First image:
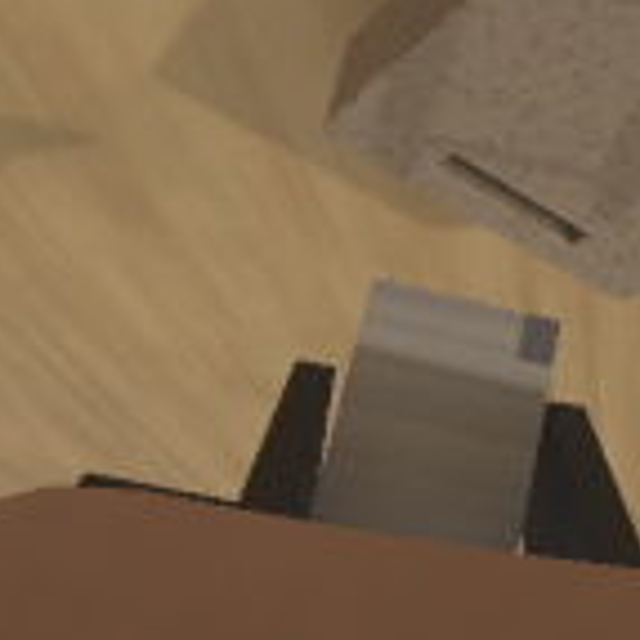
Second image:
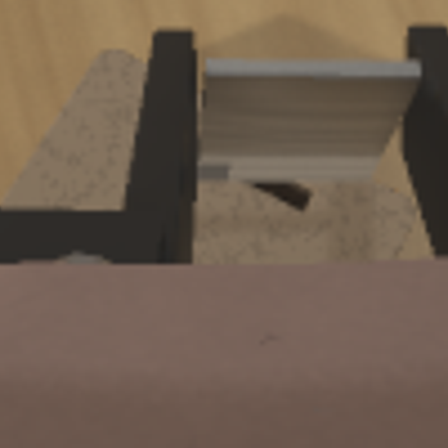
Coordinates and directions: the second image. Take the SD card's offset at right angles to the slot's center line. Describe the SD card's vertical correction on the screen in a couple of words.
Move it up
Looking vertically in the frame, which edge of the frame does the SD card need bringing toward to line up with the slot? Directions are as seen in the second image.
The top edge
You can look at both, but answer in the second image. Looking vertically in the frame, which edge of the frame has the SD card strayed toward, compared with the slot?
The bottom edge
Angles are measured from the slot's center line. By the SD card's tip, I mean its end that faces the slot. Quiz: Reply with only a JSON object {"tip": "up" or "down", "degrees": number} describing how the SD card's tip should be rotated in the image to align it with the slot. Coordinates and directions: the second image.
{"tip": "up", "degrees": 7}
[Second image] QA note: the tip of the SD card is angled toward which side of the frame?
Left
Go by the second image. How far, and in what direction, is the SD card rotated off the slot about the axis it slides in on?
29 degrees counterclockwise
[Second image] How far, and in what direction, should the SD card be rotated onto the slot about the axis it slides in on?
29 degrees clockwise
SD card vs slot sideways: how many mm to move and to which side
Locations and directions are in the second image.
5.4 mm, left
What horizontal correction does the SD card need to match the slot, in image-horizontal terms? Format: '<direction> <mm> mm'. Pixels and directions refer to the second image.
left 5.4 mm
